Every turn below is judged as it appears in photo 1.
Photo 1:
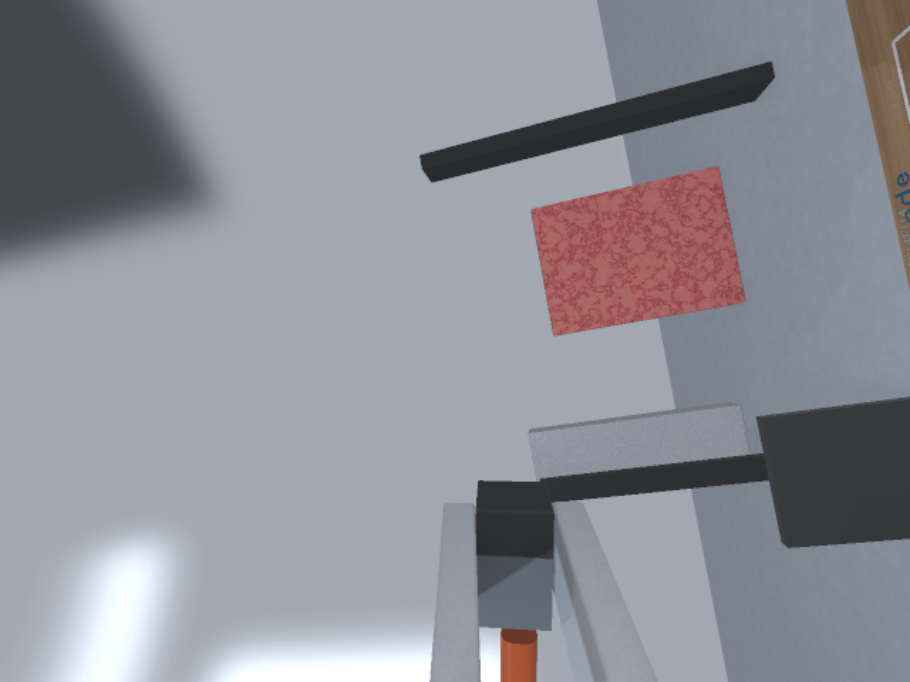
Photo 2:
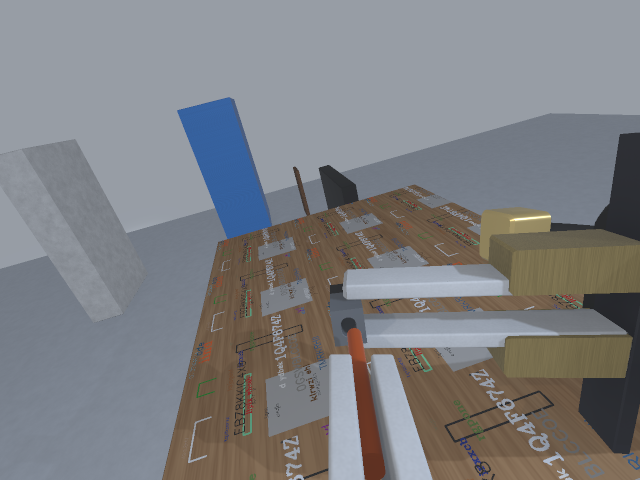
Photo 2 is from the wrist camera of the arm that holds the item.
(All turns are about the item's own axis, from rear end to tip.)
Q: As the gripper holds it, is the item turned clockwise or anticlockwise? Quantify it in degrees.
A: 8 deg clockwise
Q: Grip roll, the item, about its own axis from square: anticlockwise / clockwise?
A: clockwise
